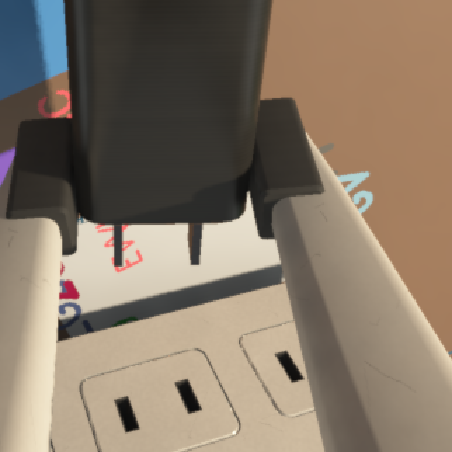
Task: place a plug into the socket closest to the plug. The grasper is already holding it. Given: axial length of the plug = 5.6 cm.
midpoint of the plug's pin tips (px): (155, 253)
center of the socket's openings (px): (157, 404)
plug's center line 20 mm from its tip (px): (158, 160)
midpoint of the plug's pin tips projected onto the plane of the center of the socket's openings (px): (155, 390)
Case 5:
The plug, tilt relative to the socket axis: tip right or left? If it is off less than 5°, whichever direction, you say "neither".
neither
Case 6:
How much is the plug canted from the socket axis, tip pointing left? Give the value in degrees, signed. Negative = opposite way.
1
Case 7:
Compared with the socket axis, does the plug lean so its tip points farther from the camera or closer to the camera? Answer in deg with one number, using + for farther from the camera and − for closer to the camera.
3
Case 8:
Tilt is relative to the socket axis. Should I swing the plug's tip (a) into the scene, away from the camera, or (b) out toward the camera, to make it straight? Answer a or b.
b
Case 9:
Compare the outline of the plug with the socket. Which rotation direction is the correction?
Counterclockwise
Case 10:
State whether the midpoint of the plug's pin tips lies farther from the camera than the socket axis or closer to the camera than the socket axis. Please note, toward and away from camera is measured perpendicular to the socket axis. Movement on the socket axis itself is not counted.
farther
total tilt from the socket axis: 3°
